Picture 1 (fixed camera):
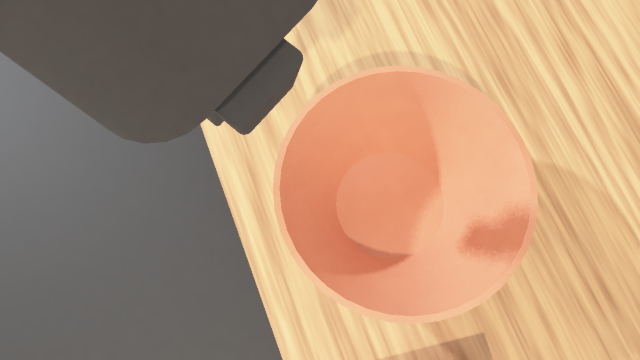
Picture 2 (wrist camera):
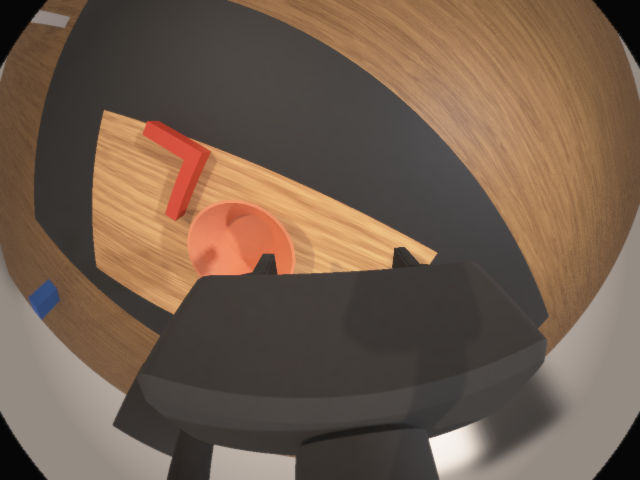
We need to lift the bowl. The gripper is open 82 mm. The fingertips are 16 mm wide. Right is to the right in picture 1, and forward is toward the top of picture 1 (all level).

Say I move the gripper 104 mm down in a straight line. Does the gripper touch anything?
Yes
